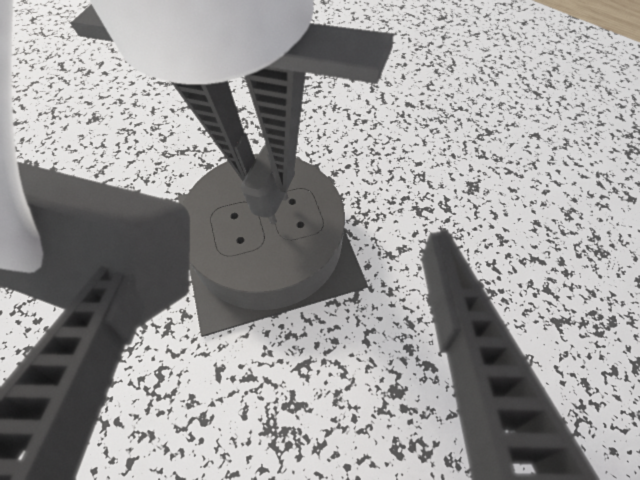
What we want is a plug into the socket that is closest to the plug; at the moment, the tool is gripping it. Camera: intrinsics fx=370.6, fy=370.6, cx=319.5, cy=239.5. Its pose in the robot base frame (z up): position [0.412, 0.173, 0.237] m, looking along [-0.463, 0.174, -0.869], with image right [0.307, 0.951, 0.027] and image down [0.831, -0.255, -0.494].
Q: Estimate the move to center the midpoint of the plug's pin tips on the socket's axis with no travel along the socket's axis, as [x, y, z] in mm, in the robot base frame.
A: [0.4, 10.7, 0.0]
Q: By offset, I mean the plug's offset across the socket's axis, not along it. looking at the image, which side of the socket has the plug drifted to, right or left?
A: left
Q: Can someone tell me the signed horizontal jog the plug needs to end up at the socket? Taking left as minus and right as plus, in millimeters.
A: +10.6 mm
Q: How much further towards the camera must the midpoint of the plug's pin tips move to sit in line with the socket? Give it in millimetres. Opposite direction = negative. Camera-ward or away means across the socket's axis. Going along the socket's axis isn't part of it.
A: -1.7
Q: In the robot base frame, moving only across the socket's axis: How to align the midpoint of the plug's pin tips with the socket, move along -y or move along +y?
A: +y
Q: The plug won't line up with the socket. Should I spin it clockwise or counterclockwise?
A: Spin it 38° counterclockwise.
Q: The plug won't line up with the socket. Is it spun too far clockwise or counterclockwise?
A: It's spun 38° too far clockwise.
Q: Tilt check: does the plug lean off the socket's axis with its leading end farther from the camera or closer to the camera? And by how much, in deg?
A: Closer, 1°
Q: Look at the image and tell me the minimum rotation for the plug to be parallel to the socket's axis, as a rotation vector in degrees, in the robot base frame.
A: [-6, 2, 0]
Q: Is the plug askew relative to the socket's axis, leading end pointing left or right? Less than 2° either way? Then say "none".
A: Right
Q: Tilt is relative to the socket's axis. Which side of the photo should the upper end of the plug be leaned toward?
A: The right.
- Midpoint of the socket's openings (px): (296,213)
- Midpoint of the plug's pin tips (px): (279,209)
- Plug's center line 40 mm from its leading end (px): (266,168)
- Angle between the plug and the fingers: 0°
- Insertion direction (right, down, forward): [-0.03, 0.49, 0.87]
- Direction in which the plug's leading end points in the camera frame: [0.08, 0.49, 0.86]
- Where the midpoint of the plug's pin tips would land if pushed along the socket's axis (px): (280,216)
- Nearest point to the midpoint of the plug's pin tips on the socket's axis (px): (295,206)
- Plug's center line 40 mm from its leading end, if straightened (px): (274,168)
